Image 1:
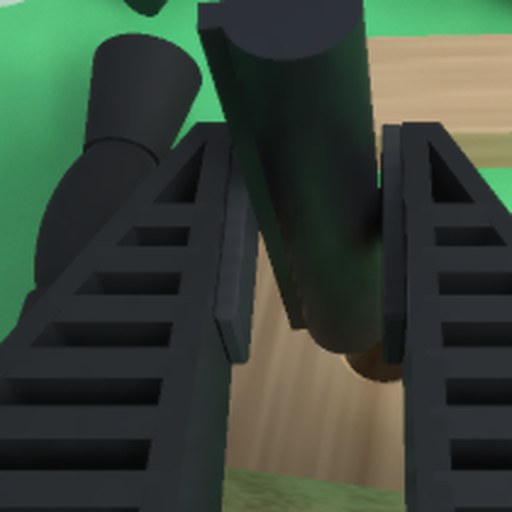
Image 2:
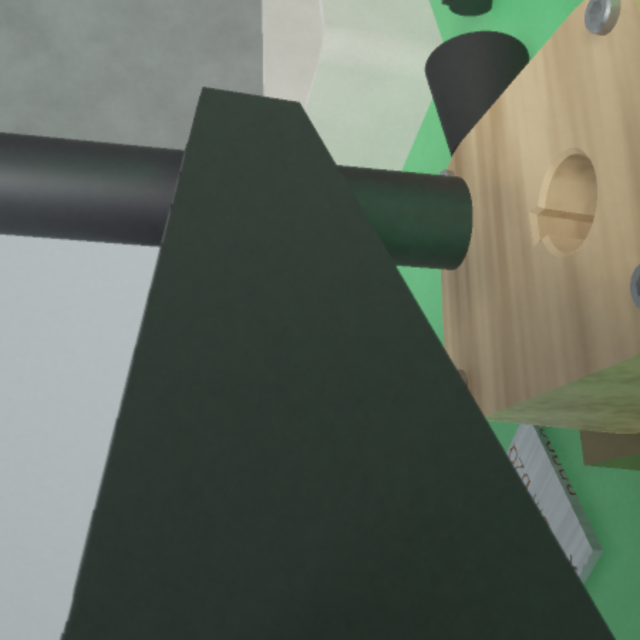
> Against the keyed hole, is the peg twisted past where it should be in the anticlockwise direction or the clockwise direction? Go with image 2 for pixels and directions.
anticlockwise

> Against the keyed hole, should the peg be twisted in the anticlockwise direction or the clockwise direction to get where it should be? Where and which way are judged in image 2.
clockwise

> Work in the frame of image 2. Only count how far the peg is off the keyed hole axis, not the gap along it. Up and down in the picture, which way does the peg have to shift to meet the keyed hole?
Up

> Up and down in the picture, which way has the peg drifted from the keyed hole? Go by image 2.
Down

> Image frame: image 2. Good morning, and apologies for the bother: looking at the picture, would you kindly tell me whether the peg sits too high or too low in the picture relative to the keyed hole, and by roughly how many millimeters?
Too low, by 4.5 mm

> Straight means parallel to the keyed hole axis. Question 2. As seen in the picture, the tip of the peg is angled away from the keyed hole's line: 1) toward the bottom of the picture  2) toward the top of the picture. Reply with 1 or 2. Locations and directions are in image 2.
2

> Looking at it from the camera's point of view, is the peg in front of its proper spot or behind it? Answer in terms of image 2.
behind

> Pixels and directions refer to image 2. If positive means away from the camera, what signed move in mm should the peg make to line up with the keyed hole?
-2.6 mm

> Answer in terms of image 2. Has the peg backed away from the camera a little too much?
Yes
